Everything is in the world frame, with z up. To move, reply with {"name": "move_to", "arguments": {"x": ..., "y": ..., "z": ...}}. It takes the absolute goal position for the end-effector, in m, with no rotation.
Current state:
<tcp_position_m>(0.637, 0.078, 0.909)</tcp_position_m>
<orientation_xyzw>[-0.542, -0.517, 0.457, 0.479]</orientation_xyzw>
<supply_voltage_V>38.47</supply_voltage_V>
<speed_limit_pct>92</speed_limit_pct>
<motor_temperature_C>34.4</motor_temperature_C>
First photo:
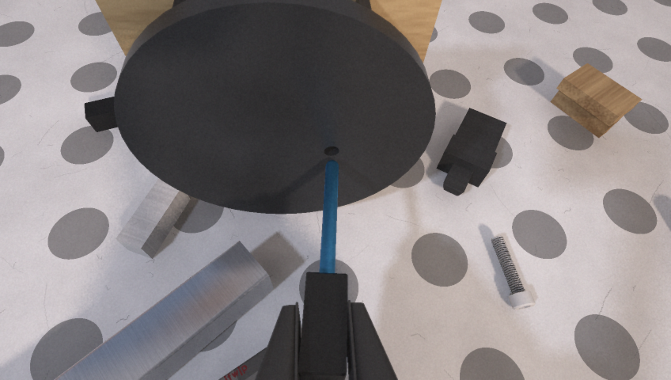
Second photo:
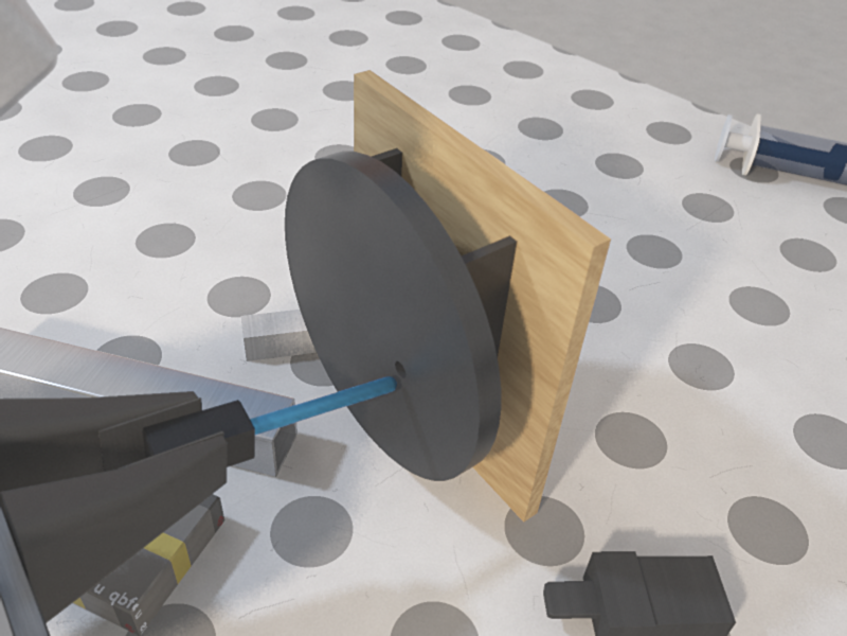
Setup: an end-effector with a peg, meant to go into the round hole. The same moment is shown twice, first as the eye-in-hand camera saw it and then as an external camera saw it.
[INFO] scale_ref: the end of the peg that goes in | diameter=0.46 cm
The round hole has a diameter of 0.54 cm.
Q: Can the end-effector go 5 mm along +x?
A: {"name": "move_to", "arguments": {"x": 0.642, "y": 0.078, "z": 0.909}}
